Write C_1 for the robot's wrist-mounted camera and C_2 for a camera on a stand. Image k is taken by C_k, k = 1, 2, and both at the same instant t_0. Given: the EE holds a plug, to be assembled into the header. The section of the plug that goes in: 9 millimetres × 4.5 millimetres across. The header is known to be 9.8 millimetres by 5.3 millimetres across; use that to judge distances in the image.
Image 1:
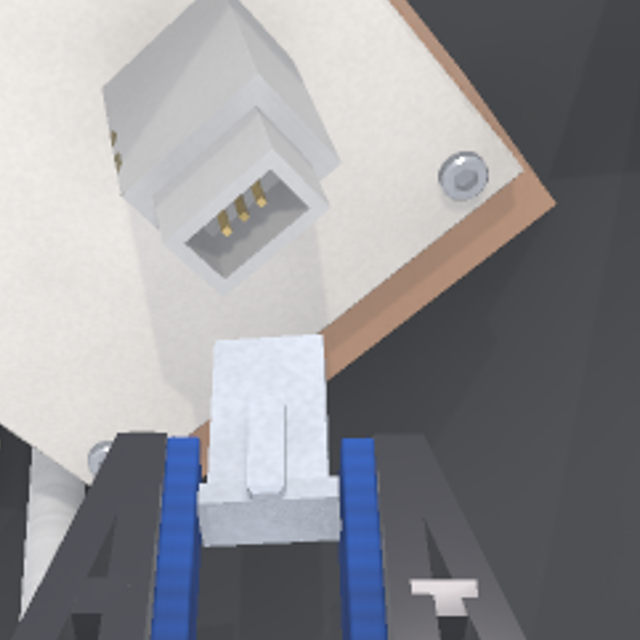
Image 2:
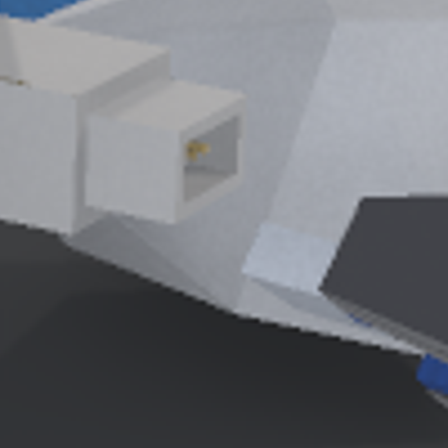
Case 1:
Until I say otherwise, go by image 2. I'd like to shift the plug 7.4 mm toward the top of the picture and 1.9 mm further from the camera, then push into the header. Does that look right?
Not yet. Swing the plug's rear end 3° toward the top of the picture and 12° further from the camera, pivoting on its leading end. Twist it 34° anticlockwise, as seen from its rear end. Then make that move, and guide it straight in.

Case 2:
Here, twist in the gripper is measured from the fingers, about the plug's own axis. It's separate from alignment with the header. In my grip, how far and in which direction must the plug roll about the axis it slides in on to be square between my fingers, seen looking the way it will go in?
5° clockwise

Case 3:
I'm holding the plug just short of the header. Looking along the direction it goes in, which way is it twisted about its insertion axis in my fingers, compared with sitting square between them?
Counterclockwise

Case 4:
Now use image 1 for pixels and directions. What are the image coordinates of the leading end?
(270, 354)

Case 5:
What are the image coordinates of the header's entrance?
(247, 225)

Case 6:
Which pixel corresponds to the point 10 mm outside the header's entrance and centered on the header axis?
(267, 288)

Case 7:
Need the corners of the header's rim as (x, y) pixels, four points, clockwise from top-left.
(184, 243), (270, 168), (309, 208), (224, 279)

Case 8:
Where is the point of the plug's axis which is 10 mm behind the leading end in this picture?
(270, 440)

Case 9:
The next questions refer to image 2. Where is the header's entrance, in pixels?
(211, 158)

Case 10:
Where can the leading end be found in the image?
(276, 265)

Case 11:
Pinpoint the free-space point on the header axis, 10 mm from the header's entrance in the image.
(321, 181)

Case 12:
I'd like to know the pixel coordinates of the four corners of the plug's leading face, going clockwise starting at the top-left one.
(259, 220), (313, 258), (292, 308), (237, 271)

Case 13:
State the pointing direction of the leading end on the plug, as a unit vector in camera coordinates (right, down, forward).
[-0.78, -0.24, 0.58]

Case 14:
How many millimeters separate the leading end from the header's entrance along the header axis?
8.5 mm

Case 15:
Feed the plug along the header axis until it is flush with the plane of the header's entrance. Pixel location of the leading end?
(183, 244)

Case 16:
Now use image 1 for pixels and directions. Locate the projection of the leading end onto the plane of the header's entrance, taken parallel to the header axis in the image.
(254, 300)
